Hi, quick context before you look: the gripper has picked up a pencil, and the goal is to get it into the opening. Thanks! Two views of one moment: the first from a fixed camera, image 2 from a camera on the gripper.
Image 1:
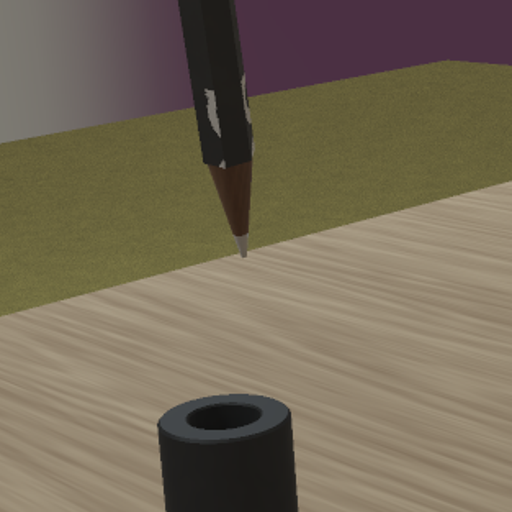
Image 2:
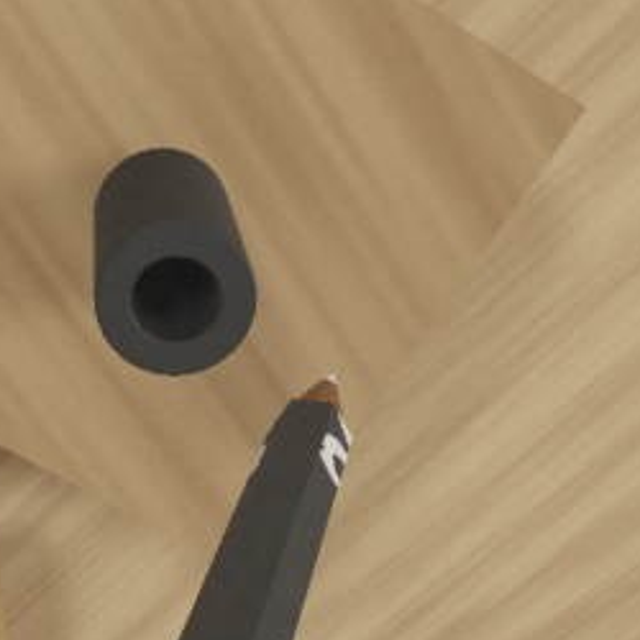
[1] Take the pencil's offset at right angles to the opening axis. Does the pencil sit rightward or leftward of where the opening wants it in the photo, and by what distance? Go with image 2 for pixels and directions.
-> Rightward, 13.7 mm

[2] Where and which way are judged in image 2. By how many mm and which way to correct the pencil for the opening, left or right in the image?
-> 13.7 mm left

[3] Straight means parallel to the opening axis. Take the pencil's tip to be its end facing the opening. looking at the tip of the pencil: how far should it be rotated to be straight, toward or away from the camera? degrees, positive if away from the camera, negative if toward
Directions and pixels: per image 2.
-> -6°

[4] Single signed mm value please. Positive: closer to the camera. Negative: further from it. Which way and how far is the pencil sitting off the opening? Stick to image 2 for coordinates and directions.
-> -6.6

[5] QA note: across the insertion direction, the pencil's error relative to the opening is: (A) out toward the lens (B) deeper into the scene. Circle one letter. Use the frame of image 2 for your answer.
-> B

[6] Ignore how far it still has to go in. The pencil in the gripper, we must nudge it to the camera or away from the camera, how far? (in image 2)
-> To the camera, 6.6 mm.

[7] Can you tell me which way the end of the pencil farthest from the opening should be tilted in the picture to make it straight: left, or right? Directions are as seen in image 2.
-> Right

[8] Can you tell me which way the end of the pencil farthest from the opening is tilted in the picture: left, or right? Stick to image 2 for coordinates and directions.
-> Left

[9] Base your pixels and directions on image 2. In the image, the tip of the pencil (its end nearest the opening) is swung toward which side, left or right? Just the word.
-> right
